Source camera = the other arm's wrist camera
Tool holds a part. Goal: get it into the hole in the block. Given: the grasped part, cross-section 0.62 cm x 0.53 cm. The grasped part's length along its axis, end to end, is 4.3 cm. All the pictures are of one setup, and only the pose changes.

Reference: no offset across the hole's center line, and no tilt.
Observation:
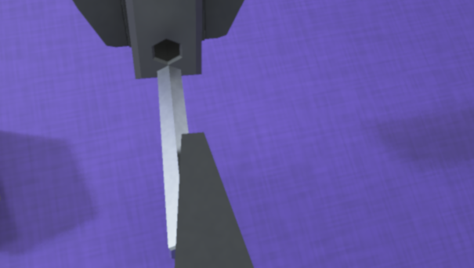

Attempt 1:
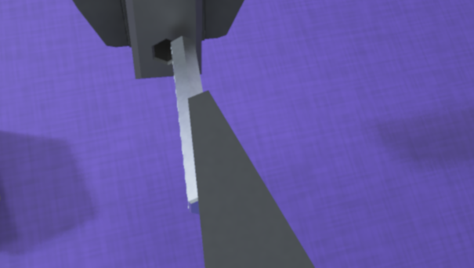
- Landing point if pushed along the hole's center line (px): (181, 38)
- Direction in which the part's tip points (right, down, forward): [-0.09, -0.67, 0.74]

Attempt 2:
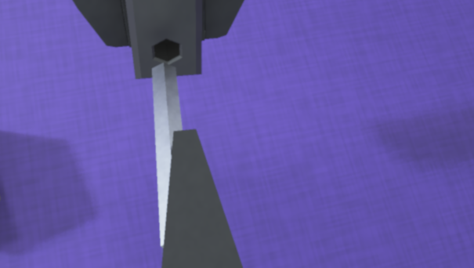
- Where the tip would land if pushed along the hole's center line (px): (162, 49)
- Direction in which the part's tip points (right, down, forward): [-0.09, -0.67, 0.73]

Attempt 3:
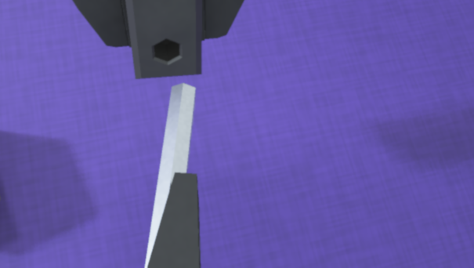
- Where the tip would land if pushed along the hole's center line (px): (180, 57)
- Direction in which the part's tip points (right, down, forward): [0.10, -0.79, 0.60]

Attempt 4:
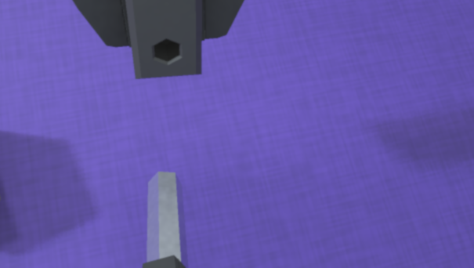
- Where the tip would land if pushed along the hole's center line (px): (156, 52)
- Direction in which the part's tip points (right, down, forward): [-0.06, -0.47, 0.88]
